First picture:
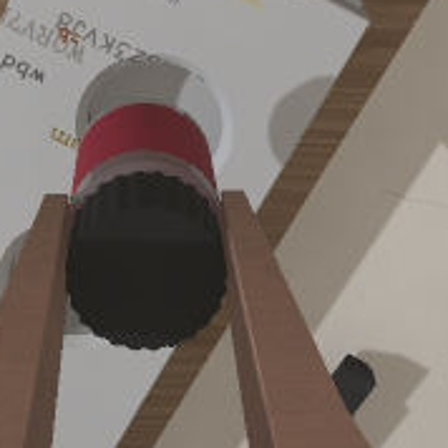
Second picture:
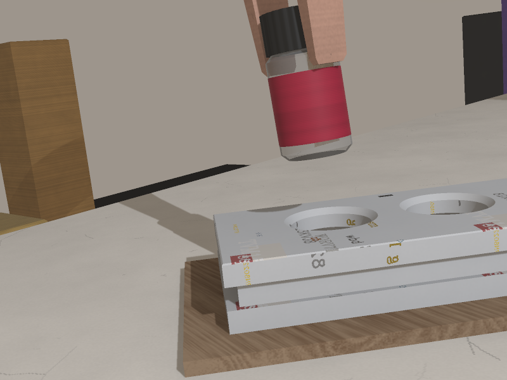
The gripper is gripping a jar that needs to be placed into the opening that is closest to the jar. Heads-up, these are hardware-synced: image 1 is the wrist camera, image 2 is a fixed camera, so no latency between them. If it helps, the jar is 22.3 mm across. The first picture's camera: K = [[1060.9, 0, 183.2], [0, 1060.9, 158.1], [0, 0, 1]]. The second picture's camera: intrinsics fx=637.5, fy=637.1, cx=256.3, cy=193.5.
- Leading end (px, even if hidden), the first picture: (143, 156)
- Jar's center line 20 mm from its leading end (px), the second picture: (307, 91)
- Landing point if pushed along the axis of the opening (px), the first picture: (152, 113)
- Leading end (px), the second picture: (317, 155)
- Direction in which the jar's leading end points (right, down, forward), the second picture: [0.17, 0.97, 0.14]
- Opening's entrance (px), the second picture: (330, 217)
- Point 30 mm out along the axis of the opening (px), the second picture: (322, 124)

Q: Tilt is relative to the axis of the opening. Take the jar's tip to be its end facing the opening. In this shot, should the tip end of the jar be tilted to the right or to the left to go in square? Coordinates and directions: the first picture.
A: It should be tilted to the right.

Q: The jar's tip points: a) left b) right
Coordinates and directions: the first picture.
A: a
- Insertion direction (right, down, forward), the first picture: [0.05, -0.39, 0.92]
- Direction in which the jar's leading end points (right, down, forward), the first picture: [-0.04, -0.37, 0.93]
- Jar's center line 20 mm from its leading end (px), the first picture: (144, 205)
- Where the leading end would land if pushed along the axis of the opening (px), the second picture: (322, 219)

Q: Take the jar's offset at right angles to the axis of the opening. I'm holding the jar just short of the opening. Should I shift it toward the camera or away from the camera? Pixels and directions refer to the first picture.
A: I should shift it away from the camera.

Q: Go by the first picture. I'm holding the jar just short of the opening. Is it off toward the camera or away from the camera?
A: It's off toward the camera.
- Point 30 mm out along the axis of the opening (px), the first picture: (140, 197)

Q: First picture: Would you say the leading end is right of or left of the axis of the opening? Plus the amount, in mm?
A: 1 mm left
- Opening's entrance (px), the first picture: (154, 129)
